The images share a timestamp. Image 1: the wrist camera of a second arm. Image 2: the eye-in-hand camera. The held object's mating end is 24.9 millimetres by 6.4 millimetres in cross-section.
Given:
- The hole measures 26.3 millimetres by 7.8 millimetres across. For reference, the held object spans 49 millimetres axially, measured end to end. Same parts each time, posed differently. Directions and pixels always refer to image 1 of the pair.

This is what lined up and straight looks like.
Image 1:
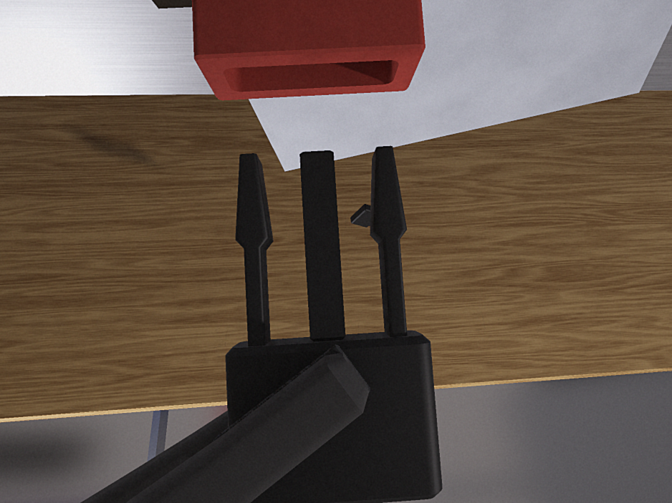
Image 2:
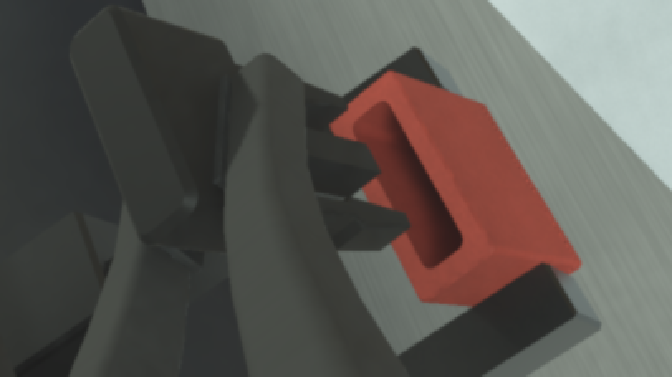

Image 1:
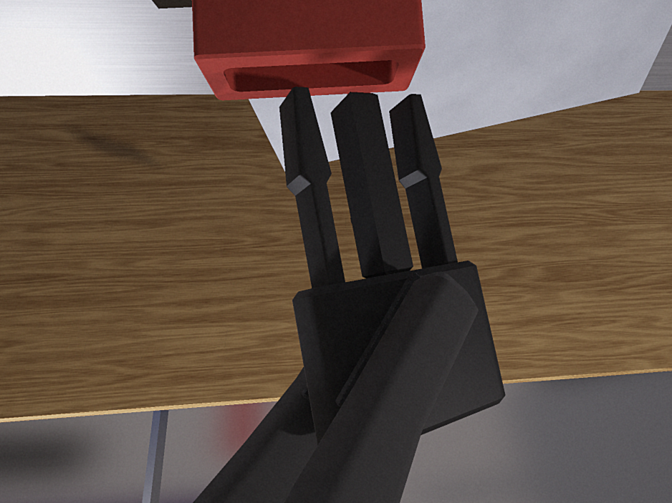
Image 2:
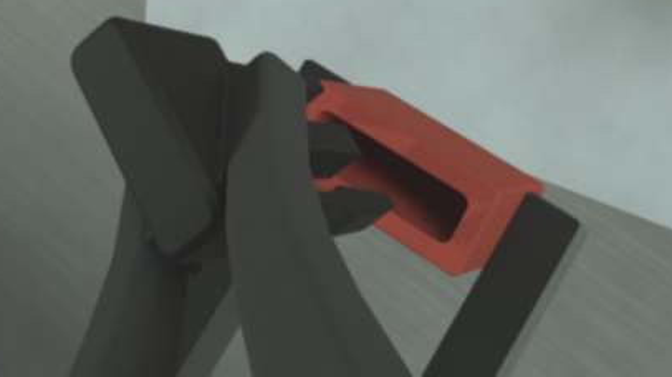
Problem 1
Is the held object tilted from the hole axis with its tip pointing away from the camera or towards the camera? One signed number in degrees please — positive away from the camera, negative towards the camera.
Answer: 1
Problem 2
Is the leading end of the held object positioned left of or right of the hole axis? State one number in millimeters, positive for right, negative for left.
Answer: 6
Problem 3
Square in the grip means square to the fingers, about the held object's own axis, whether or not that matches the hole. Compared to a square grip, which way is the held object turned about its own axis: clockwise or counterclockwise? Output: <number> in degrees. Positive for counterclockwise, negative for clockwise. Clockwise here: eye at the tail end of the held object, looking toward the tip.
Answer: 0
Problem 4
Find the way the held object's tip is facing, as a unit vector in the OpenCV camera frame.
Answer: [-0.18, -0.98, 0.11]
